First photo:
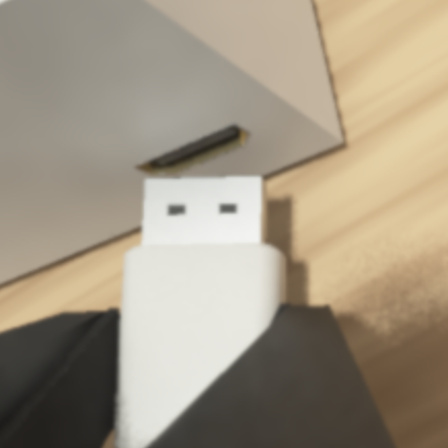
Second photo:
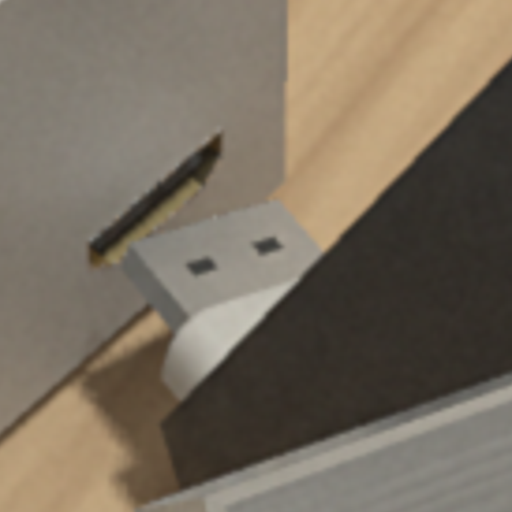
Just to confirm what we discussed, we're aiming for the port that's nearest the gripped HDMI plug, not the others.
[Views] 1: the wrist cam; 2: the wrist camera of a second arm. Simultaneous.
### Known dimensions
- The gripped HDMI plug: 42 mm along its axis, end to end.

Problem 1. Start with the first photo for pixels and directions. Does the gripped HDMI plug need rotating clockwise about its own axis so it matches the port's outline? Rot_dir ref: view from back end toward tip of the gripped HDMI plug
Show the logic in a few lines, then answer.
Across its tip, its midline runs from (152, 183) to (266, 181)
Matched to the port, that would run from (162, 189) to (258, 174)
So it's rolled about 19° clockwise
Final answer: No

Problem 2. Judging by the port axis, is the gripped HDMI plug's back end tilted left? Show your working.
Tip at (209, 182)
20 mm back along its center line: (203, 340)
If it were straight, that would be at (237, 333)
The difference has a component of 35.3 px left
At about 8.79 px/mm, that's 35.3 / 8.79 = 4.0 mm
Its back end leans asin(4.0 / 20) = 12° that way, so its tip points right
Final answer: Yes

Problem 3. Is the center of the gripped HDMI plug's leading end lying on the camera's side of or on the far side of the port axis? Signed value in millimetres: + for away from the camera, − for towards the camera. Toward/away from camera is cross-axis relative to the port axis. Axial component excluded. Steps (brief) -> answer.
The first photo: tip at (209, 182), port at (196, 152)
The second photo: tip at (195, 240), port at (156, 206)
Let g be the gap along the axis, d the offset away from the first photo's camera, and s the offset to the right in the first photo
s ≈ 0.8 mm
In the first photo it looks 3.7 mm out along the axis: 0.88 g + 0.47 d = 3.7
In the second photo it looks 0.3 mm across the axis (down is positive): 0.86 d - 0.51 s = 0.3
Solving: g = 3.8 mm, d = 0.8 mm
Final answer: 0.8

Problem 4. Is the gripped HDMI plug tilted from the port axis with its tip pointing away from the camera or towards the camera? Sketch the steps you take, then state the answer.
If it were straight, the gripped HDMI plug would be seen about 64° from end-on
It's seen about 70° from end-on
Its back end leans 70 - 64 = 6° away from the camera, so its tip points towards the camera
Final answer: Towards
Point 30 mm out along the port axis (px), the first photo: (239, 382)
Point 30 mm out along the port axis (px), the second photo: (458, 432)
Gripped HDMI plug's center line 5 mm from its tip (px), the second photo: (232, 284)
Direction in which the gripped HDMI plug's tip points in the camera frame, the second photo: [-0.55, -0.73, 0.42]
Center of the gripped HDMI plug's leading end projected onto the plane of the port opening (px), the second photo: (159, 212)
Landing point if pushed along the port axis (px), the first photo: (204, 155)
